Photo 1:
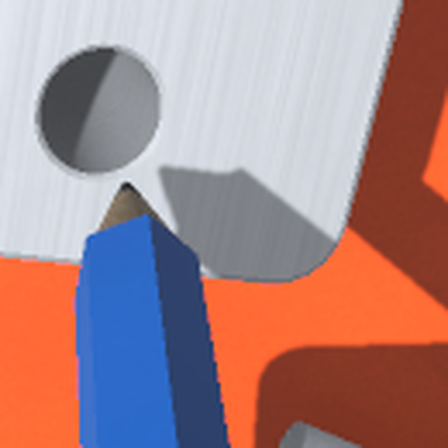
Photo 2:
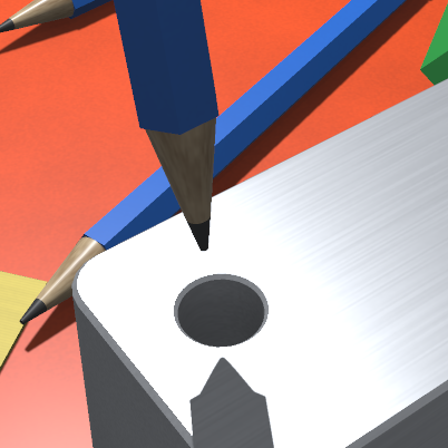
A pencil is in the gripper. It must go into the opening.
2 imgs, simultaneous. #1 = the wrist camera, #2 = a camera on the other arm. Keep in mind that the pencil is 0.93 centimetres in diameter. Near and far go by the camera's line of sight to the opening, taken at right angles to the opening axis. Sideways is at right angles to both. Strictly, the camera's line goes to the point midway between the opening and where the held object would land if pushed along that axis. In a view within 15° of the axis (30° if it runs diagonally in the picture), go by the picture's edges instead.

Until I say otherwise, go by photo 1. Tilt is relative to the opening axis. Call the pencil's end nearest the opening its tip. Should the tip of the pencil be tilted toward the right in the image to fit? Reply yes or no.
no

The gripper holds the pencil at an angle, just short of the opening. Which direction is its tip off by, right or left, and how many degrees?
Right, 8 degrees

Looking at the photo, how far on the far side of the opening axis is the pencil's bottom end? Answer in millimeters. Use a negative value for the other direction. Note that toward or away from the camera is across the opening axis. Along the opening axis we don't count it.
+1.7
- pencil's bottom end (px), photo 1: (126, 187)
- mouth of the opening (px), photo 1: (101, 114)
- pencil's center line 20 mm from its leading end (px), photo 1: (136, 285)
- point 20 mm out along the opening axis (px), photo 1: (153, 197)
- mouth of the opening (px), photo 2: (221, 309)
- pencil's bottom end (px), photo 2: (204, 248)
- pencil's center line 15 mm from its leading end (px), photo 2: (183, 137)
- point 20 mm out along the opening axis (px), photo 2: (218, 184)
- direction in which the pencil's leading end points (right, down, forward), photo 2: [0.12, 0.85, 0.51]
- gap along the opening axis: 11.6 mm
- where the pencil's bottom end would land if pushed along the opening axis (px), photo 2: (206, 318)
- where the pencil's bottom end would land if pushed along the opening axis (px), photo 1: (98, 140)

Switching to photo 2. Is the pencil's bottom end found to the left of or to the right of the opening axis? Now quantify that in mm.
left, 1.7 mm

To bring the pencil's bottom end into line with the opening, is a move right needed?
yes
